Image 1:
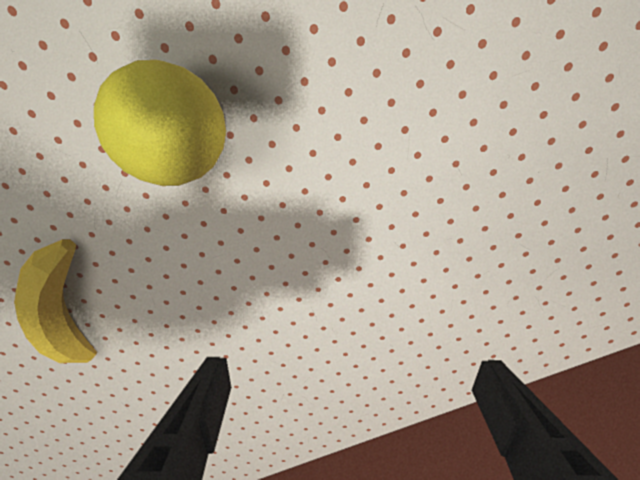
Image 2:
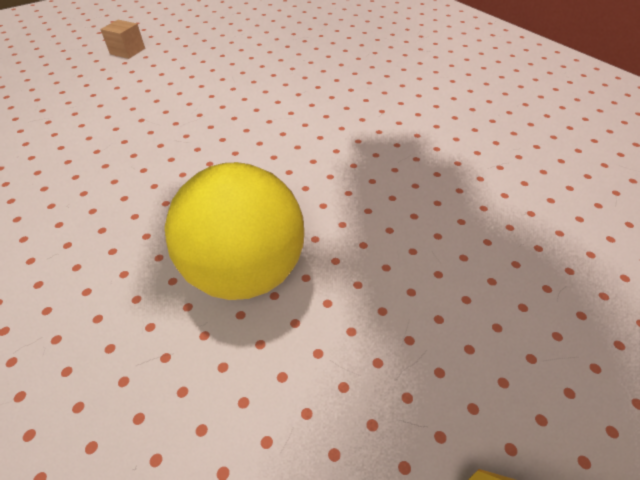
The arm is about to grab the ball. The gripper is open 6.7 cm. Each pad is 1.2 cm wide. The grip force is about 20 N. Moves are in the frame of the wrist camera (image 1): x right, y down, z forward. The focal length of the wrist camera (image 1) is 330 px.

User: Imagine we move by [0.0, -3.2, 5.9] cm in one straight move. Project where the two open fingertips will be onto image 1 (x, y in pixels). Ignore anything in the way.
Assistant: [265, 248] and [414, 250]

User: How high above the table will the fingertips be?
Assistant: 6.8 cm

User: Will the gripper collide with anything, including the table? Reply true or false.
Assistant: false

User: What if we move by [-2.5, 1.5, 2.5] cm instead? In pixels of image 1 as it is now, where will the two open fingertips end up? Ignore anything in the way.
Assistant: [176, 385] and [368, 387]
